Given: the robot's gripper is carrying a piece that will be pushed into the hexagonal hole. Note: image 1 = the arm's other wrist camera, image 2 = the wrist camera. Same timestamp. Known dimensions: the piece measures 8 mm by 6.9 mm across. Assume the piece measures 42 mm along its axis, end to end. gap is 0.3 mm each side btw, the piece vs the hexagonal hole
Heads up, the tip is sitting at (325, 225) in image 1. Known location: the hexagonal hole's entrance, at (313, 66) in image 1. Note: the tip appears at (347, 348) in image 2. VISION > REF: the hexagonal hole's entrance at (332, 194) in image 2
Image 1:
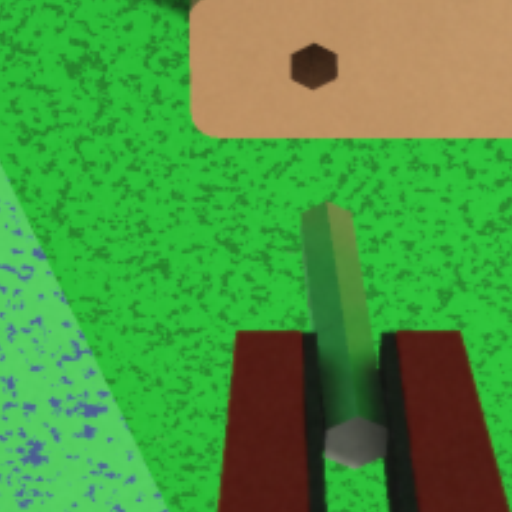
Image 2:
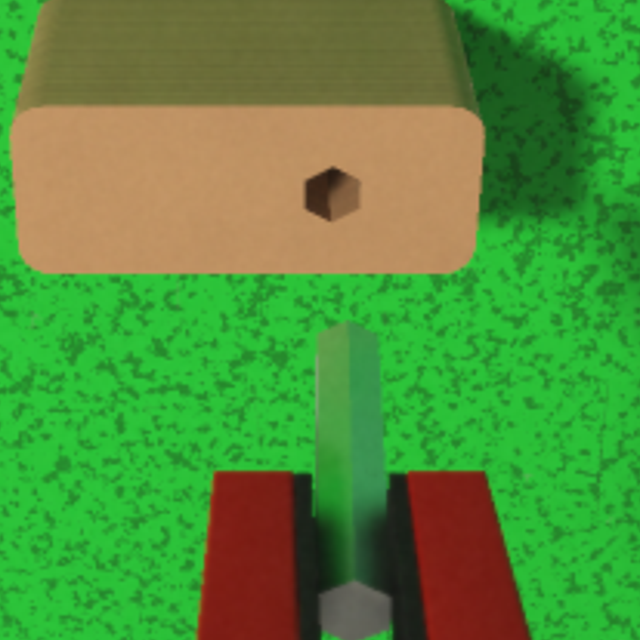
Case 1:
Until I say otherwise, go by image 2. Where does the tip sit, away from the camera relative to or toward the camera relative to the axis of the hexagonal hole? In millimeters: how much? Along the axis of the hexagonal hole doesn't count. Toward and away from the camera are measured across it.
Toward, 2.8 mm
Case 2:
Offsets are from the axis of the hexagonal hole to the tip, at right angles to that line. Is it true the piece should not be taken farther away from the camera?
No
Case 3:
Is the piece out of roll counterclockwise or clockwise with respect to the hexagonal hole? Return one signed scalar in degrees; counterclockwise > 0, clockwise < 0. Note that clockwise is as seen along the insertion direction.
0
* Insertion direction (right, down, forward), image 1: [0.00, -0.52, 0.85]
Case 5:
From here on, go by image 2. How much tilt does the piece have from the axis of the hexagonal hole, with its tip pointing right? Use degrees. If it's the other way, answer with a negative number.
2
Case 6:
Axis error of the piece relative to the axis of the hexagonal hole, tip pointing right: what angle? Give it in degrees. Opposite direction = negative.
2
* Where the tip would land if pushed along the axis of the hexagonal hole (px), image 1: (315, 82)
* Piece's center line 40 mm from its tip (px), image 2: (352, 596)
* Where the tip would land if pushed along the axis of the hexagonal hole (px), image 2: (330, 176)
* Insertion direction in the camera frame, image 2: [0.00, -0.52, 0.86]
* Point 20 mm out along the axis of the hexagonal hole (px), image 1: (318, 132)
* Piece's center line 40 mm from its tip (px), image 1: (354, 429)
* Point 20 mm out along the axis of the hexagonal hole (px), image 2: (339, 275)
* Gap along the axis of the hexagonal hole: 39.6 mm
